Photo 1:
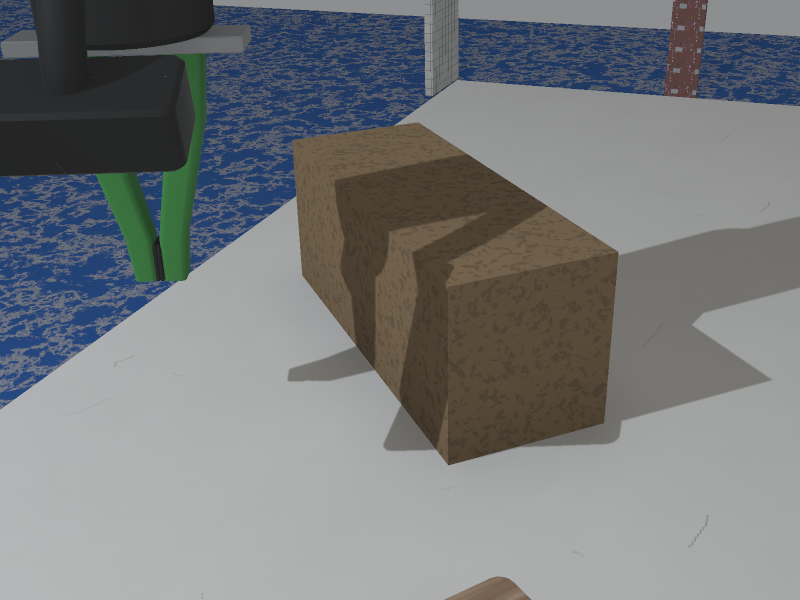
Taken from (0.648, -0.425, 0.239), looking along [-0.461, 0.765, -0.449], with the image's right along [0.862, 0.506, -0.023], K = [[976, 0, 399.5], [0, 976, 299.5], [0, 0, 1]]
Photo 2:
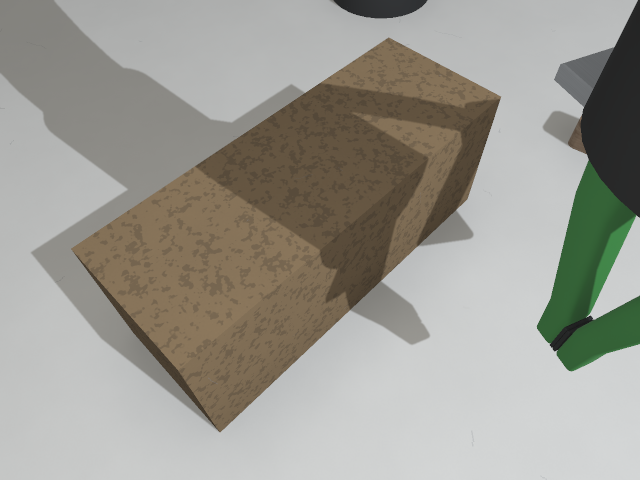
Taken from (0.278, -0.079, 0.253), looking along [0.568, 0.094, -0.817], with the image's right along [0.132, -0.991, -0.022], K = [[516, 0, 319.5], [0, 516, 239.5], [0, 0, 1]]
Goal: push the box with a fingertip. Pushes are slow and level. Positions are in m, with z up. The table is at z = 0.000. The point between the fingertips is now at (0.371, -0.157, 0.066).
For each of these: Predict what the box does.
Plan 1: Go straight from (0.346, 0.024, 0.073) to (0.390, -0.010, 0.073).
It slides along with almost no turn.
